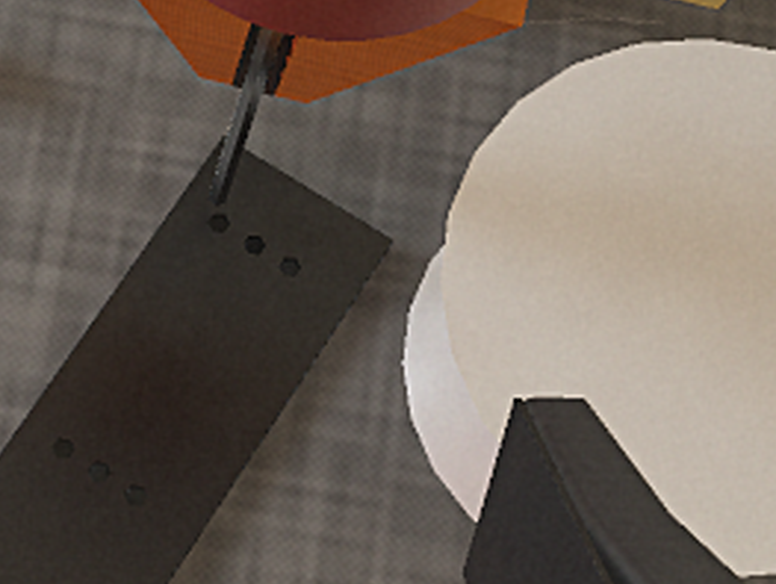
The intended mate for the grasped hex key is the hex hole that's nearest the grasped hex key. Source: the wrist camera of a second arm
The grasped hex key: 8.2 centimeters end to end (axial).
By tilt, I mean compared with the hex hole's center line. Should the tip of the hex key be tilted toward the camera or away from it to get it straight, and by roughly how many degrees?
Toward the camera, 3°
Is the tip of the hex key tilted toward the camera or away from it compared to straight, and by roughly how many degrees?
Away from the camera, 3°
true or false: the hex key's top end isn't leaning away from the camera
true
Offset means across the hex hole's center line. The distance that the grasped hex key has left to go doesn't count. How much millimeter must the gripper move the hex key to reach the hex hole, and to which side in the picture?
2.1 mm to the right
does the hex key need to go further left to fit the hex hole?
no
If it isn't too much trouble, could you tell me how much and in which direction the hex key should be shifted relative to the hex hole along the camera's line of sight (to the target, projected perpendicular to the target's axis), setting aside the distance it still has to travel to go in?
2.2 mm toward the camera
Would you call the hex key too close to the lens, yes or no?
No
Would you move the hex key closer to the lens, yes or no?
Yes
